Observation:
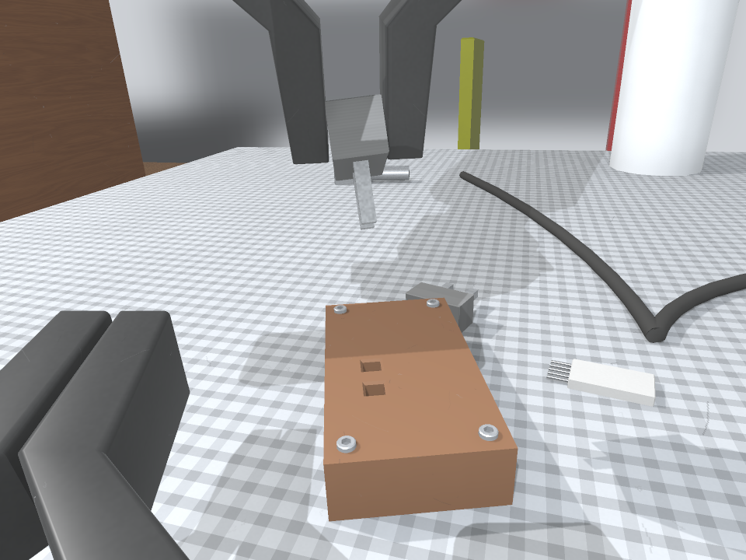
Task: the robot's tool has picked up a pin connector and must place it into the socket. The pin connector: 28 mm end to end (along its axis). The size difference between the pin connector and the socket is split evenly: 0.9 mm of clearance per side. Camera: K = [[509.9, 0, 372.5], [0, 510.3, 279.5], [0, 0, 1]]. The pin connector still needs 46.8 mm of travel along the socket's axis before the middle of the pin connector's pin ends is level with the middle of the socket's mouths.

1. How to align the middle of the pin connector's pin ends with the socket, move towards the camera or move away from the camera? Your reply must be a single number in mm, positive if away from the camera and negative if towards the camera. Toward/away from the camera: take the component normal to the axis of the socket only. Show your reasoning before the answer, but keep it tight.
Tip at x=368, y=225, socket at x=373, y=376
Gap along the axis ≈ 46.8 mm
Pushed straight in, it lands at x=374, y=382
Its miss has a component of 6.4 px towards the camera
Scale that way ≈ 1.98 px/mm
Offset = 6.4 / 1.98 = 3.2 mm
=> 3.2

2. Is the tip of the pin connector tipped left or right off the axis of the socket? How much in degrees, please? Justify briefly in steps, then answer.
Tip at x=368, y=225
20 mm back along its center line: x=356, y=146
If it were straight, that would be at x=364, y=144
The difference has a component of 8.3 px left
At about 4.12 px/mm, that's 8.3 / 4.12 = 2.0 mm
Its back end leans asin(2.0 / 20) = 6° that way, so its tip points right
=> Right, 6 degrees

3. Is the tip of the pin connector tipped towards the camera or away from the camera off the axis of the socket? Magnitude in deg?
Towards, 23 degrees

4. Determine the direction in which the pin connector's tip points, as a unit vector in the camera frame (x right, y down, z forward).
[0.14, 0.99, 0.01]

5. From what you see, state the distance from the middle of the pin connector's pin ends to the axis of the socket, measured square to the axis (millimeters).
3.2 mm
